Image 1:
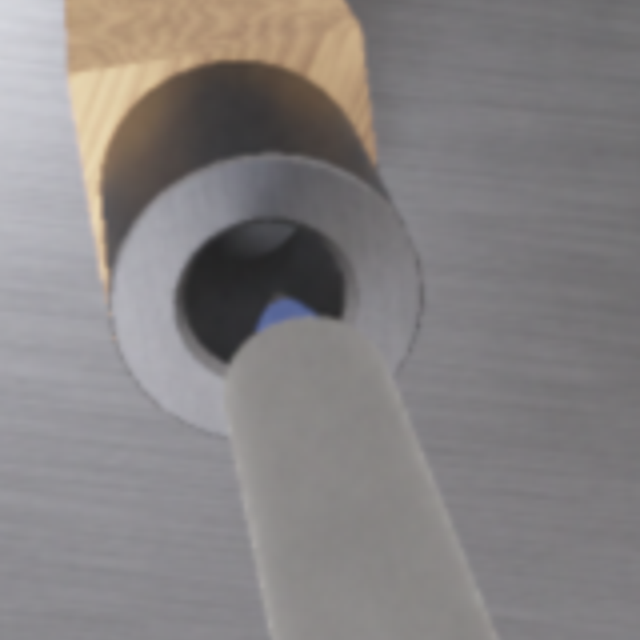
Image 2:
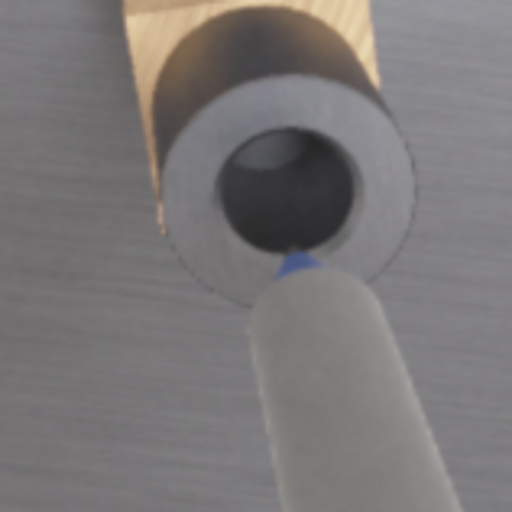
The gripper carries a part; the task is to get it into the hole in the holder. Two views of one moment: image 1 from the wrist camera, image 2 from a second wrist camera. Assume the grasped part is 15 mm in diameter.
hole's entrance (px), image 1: (266, 303)
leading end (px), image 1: (279, 299)
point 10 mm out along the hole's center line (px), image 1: (279, 349)
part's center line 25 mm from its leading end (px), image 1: (318, 431)
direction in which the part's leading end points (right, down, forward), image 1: [0.00, -0.27, 0.96]
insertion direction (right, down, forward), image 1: [0.00, -0.27, 0.96]
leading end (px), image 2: (293, 252)
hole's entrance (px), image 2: (288, 197)
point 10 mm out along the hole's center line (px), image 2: (299, 232)
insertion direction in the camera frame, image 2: [0.00, -0.27, 0.96]
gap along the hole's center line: 7 mm
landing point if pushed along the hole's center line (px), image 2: (286, 226)
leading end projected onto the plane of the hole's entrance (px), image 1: (269, 268)

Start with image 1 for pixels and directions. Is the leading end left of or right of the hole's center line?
right

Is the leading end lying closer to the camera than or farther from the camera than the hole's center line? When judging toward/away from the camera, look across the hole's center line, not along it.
closer

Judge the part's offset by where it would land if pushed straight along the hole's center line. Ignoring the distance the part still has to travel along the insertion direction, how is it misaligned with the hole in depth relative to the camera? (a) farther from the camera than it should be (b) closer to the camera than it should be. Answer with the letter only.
b

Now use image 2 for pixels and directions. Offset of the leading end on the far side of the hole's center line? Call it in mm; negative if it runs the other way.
4

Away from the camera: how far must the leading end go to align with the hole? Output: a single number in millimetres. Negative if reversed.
-4
